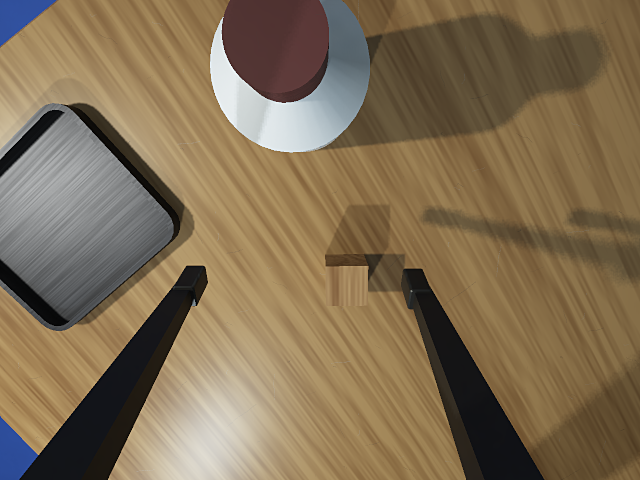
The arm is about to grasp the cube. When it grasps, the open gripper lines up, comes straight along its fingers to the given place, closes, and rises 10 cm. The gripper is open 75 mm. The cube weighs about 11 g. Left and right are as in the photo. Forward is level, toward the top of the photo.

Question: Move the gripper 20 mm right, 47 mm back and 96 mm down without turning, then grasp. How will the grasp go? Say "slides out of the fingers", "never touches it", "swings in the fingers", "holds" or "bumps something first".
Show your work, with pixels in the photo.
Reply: Open fingertips: [286, 293] and [398, 294]
Their height above the table: 14 mm
Way in: clear.
The fingers overlap it by 13 mm from their tips.
Width at the pads: 26 mm
Once gripped, the pads press on it head-on.
Weight: about 11 g
Center of mass: [345, 279]
The pads can hold that.
Answer: holds
